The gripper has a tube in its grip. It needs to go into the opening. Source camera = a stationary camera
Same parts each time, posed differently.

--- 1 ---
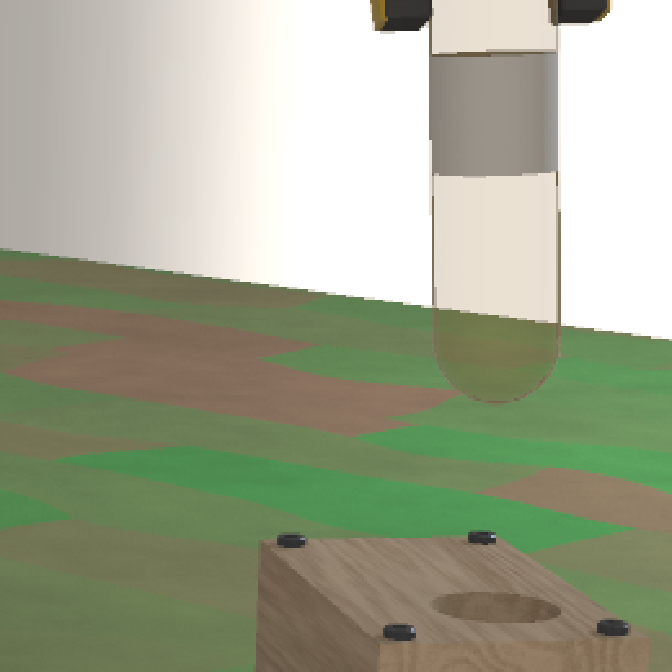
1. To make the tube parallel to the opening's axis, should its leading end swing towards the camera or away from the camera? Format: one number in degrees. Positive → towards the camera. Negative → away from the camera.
-1.2
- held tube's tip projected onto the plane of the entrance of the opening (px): [486, 598]

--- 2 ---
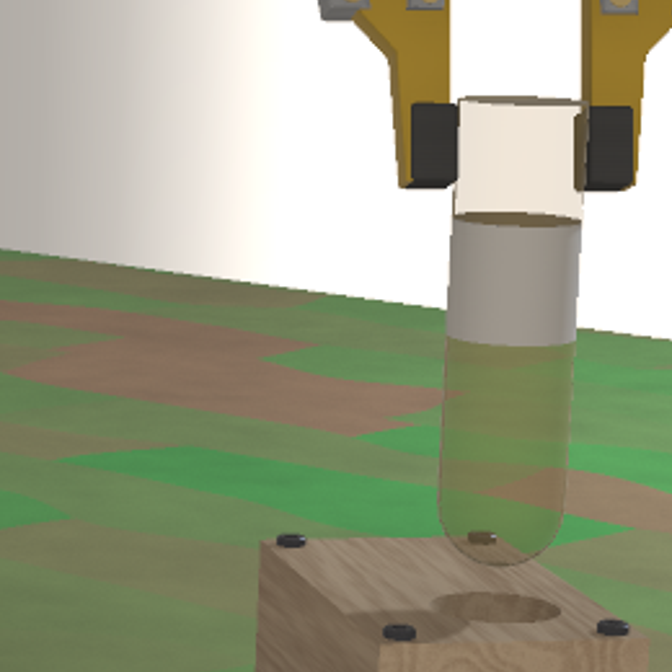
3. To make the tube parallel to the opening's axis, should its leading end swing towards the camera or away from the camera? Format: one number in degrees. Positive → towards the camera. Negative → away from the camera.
0.0
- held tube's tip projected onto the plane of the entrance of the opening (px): [495, 607]

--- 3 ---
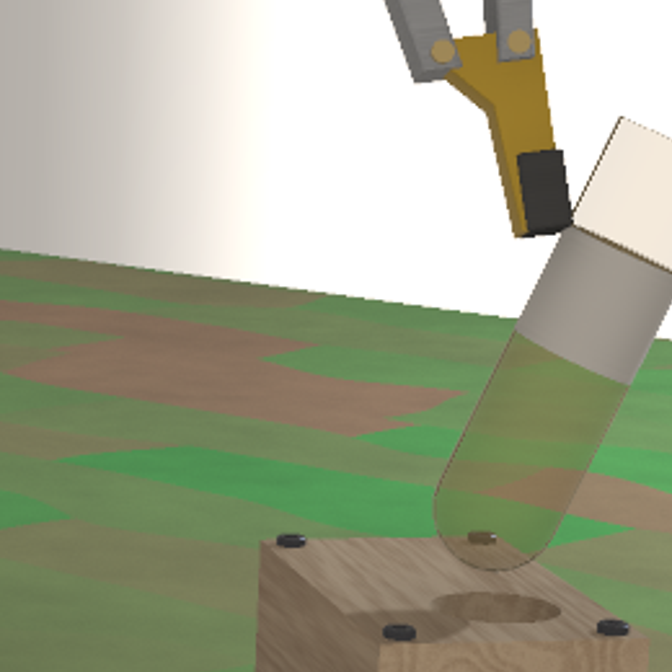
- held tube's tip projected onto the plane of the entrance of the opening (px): [466, 607]

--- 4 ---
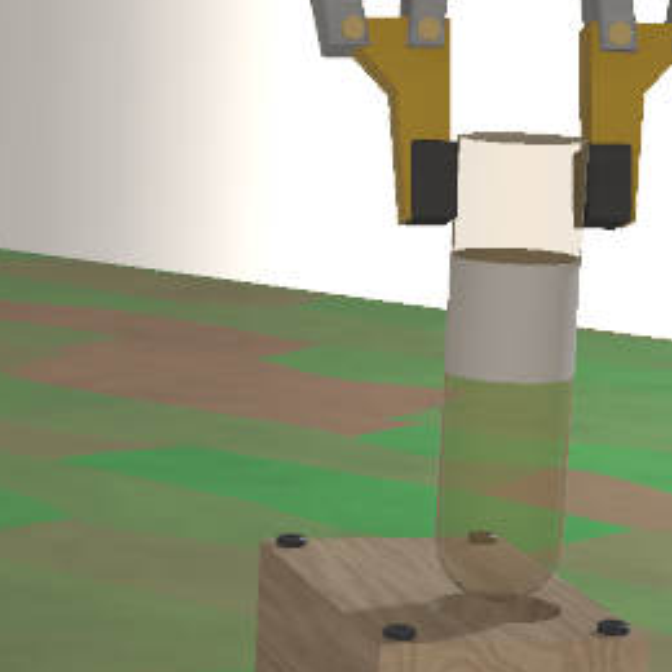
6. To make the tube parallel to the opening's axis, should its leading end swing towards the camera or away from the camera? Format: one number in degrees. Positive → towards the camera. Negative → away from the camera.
0.0
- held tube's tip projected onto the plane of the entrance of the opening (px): [494, 607]

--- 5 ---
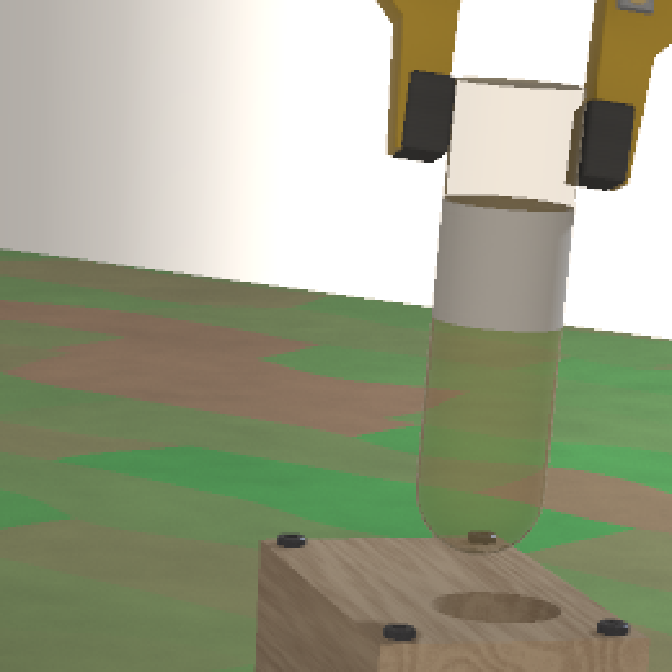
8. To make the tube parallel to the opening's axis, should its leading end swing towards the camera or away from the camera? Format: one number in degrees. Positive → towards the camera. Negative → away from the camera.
-0.4
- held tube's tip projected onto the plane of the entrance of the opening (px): [470, 614]

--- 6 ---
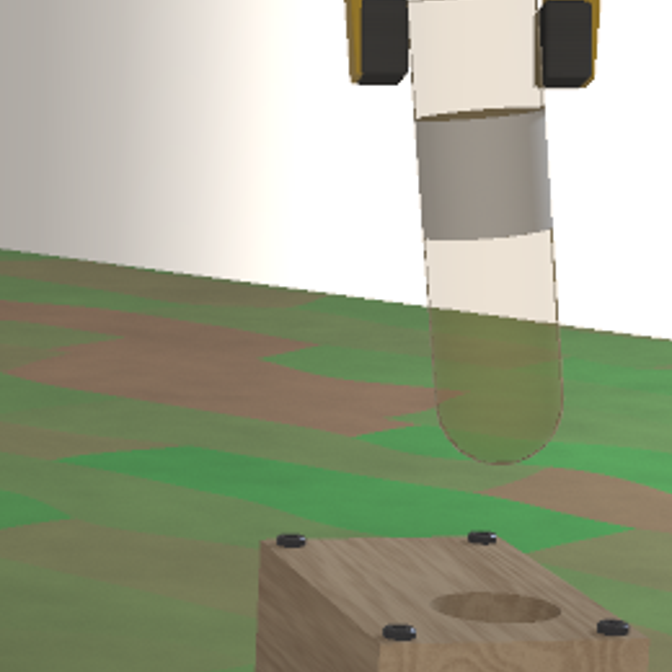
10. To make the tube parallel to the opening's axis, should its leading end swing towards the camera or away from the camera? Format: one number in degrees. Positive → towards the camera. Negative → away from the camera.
-0.5
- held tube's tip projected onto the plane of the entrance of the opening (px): [495, 607]
